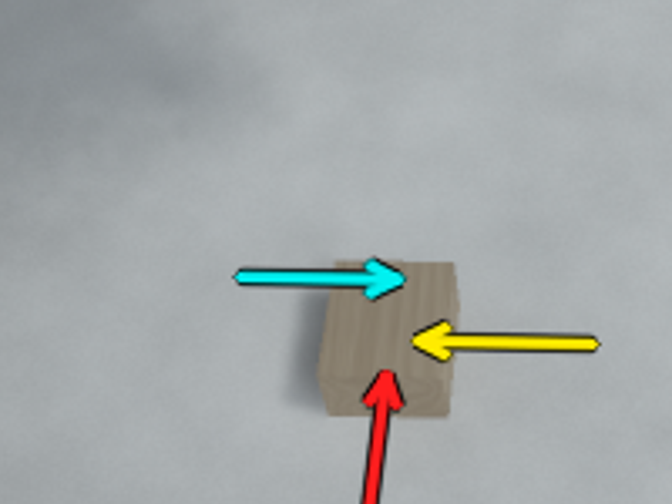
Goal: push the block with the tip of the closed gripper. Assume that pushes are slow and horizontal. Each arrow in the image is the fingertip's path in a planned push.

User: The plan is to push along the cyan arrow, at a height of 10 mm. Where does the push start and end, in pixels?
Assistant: From [241, 276] to [397, 279]

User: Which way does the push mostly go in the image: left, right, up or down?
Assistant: right

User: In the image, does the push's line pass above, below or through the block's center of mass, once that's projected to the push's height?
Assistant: Above it

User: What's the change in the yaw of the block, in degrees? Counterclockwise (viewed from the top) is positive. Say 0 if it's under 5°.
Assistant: -45
